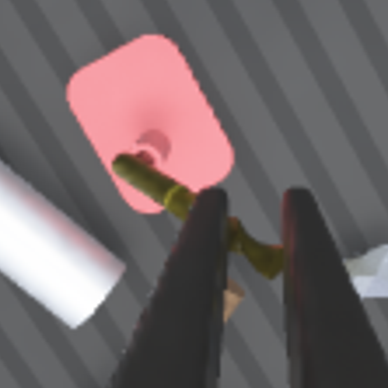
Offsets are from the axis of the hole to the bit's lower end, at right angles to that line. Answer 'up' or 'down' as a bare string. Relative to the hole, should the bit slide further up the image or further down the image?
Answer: down
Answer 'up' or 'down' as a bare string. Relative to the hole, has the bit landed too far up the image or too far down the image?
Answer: up
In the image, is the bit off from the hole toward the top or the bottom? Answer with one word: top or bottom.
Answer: top
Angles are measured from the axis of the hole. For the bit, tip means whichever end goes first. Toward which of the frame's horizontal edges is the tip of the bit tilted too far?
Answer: Toward the top edge
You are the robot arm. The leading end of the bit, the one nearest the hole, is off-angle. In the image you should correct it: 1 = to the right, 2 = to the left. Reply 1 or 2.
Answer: 1
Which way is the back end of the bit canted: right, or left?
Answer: It's canted right.
